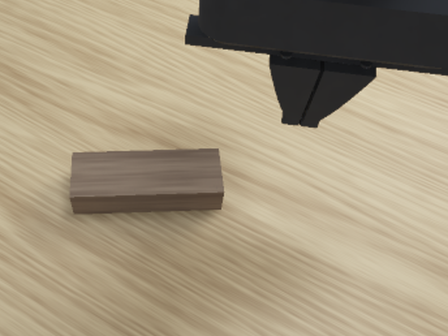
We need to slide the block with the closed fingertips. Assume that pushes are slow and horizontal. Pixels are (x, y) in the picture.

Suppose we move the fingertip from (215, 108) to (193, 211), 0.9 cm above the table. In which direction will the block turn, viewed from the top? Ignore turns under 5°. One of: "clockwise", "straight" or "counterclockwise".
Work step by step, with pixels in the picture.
In the picture, it goes mostly down.
The center of mass is at (146, 181).
The push's line passes right of the center of mass.
Pushing down, right of the center of mass, turns it clockwise.
Answer: clockwise
